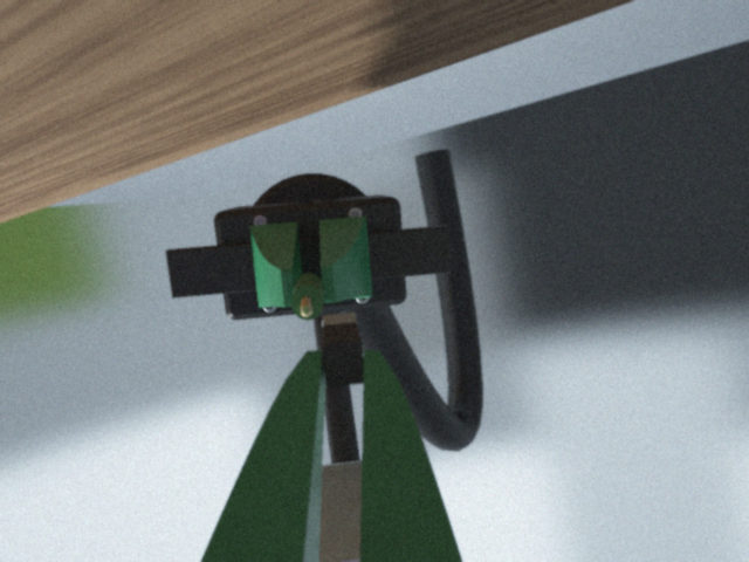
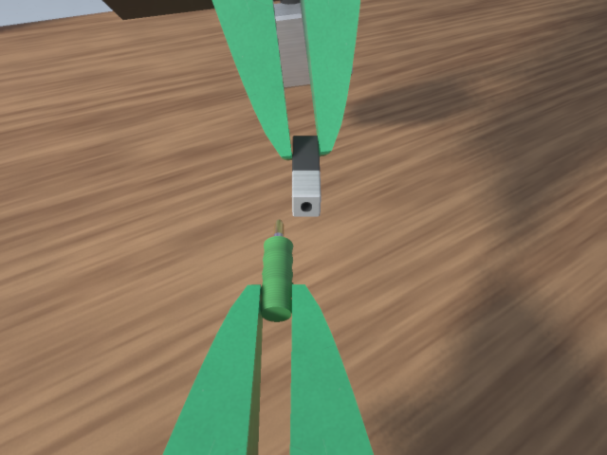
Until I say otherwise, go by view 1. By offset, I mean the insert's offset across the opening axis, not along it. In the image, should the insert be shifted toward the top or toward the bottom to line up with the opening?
Toward the bottom
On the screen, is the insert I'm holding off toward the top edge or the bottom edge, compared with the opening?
top
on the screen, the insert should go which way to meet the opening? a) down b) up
a
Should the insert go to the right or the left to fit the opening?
It should go to the right.
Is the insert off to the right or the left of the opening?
It's off to the left.
